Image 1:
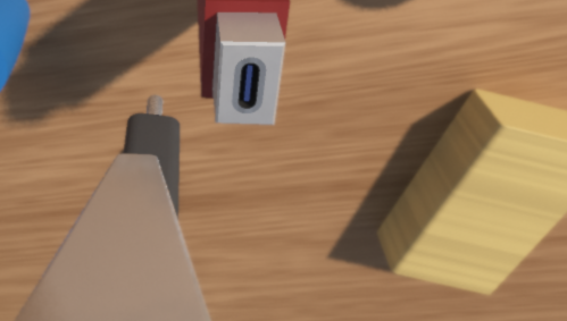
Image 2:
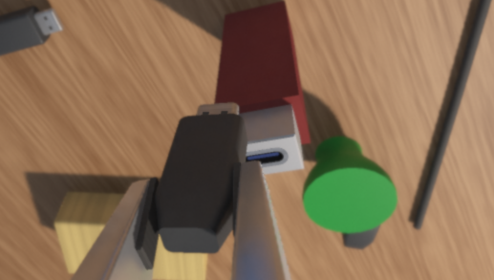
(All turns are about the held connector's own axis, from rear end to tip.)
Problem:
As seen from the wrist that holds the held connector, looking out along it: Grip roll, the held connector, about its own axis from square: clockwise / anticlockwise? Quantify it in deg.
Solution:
Clockwise, 5.9°
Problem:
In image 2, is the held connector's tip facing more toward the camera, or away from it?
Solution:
Away
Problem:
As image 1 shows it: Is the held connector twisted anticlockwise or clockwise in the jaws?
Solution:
Clockwise
